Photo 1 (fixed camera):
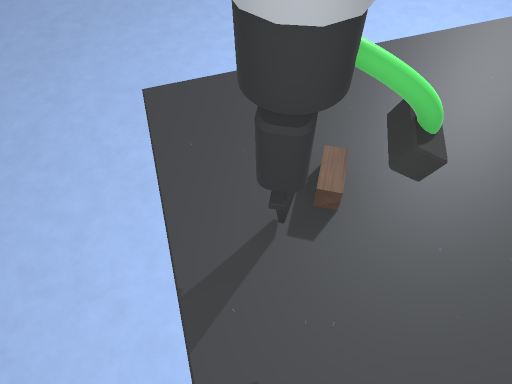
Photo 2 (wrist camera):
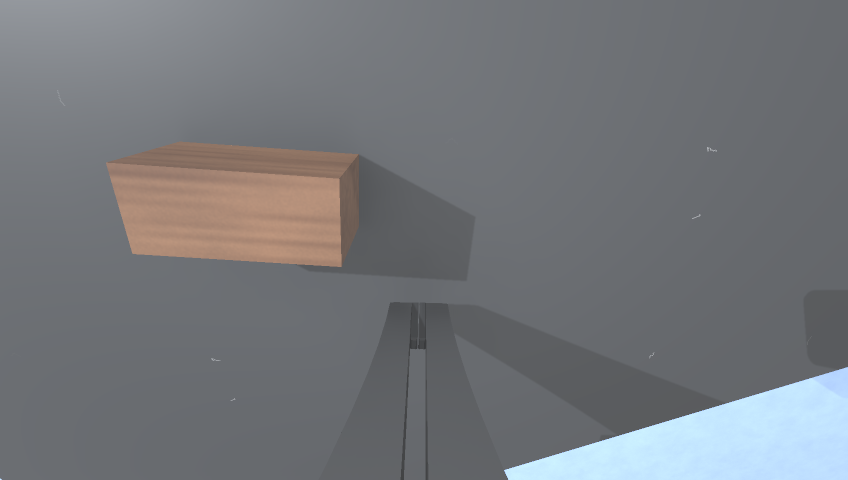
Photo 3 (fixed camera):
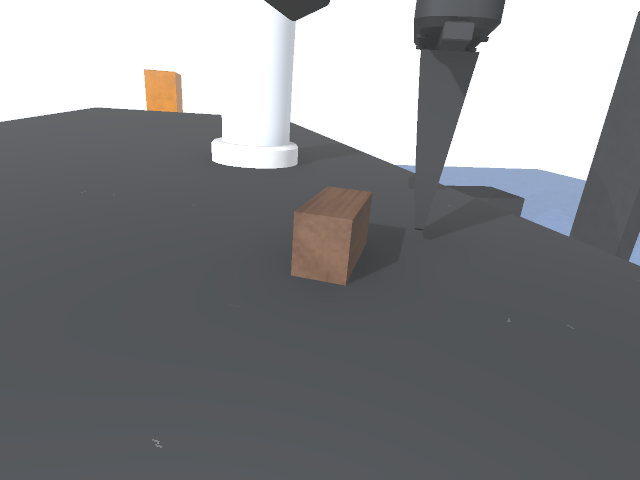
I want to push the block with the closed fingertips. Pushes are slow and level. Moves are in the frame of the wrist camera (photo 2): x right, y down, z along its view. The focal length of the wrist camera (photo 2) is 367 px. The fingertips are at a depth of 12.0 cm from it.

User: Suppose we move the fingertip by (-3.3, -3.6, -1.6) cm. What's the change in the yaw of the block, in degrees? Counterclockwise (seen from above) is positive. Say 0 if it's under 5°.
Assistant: 24

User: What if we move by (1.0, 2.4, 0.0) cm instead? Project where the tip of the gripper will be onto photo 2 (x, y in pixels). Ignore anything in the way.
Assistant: (450, 379)
